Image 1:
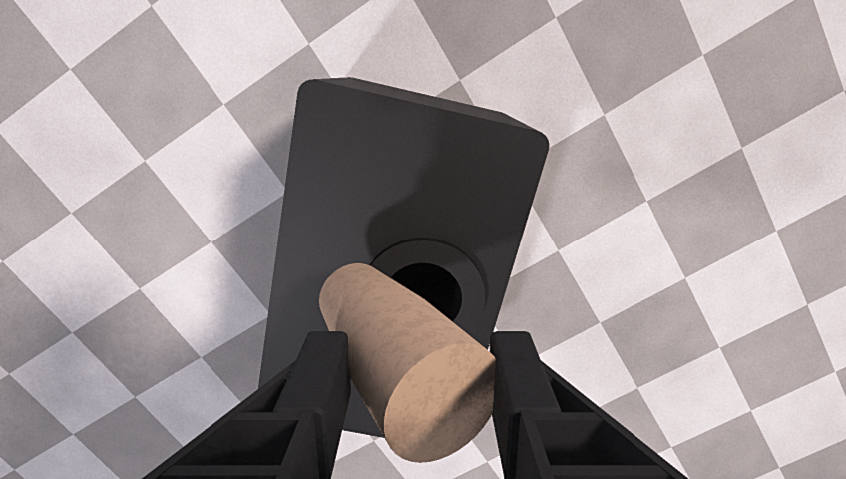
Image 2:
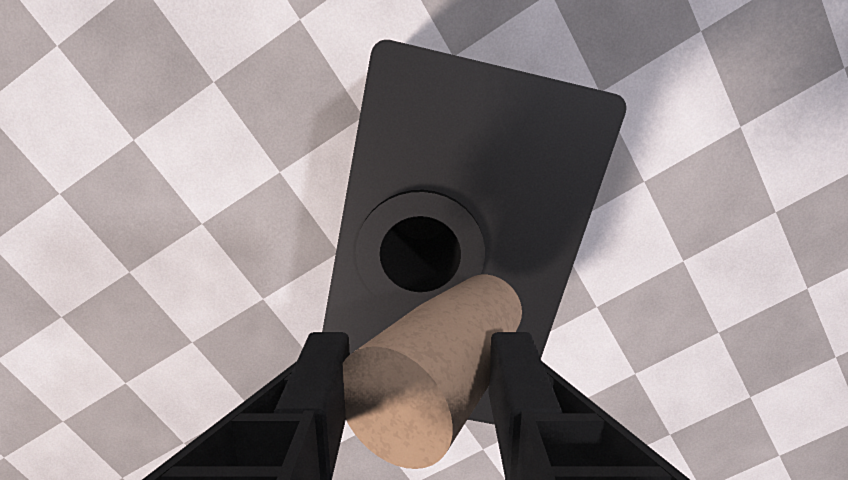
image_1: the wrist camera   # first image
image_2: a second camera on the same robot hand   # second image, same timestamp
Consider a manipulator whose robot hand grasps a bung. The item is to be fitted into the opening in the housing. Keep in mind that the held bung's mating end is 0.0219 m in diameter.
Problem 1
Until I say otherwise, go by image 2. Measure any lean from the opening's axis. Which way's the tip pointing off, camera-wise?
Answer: Away from the camera.
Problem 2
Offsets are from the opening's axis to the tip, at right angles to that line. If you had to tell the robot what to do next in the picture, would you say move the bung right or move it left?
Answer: I'd say move it left.
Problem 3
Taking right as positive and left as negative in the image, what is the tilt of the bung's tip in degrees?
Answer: 28°
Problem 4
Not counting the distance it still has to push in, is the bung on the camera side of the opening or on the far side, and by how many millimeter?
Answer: On the far side, 10.5 mm.
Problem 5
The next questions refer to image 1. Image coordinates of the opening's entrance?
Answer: [422, 299]
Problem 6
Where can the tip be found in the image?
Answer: [353, 295]
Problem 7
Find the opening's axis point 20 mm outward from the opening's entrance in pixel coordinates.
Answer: [422, 335]
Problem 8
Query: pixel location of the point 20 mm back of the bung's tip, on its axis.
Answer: [385, 333]
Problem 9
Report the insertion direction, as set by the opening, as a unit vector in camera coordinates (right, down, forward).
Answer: [0.00, -0.32, 0.95]
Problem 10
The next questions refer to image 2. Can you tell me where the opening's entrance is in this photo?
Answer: [420, 255]
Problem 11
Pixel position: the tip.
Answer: [488, 307]
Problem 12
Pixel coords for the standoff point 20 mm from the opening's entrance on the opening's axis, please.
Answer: [419, 285]
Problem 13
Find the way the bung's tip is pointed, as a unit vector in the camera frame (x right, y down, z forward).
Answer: [0.47, -0.26, 0.84]
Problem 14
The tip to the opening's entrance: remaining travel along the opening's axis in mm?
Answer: 14.8 mm
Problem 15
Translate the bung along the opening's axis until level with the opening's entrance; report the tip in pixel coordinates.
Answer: [482, 282]
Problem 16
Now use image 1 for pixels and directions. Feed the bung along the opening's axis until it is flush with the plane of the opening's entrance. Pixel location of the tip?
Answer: [360, 272]
